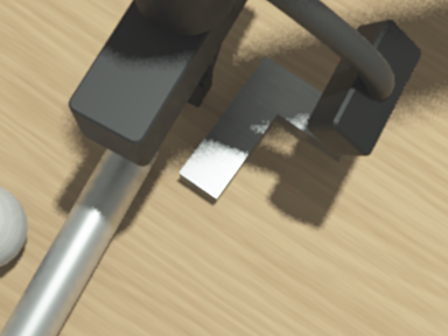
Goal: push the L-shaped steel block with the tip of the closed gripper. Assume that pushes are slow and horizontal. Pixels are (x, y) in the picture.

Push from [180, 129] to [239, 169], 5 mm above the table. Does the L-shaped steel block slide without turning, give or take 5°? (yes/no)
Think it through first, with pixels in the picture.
In the picture, it goes mostly right.
The center of mass is at [267, 126].
The push's line passes below the center of mass.
Pushing right, below the center of mass, turns it counterclockwise.
Answer: no
